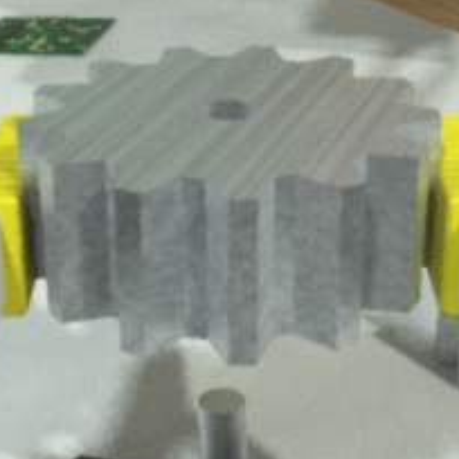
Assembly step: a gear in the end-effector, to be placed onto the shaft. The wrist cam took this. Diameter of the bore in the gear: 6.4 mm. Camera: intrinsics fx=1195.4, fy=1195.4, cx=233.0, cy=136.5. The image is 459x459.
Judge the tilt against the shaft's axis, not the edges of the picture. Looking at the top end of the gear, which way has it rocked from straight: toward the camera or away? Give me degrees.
Toward the camera, 3.0°
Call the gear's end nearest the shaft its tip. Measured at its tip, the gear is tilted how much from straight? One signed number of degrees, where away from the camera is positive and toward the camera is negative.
+3.0°
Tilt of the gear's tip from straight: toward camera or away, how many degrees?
Away, 3.0°
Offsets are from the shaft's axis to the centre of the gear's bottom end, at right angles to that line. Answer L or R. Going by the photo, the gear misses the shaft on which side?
R
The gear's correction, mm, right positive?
-2 mm
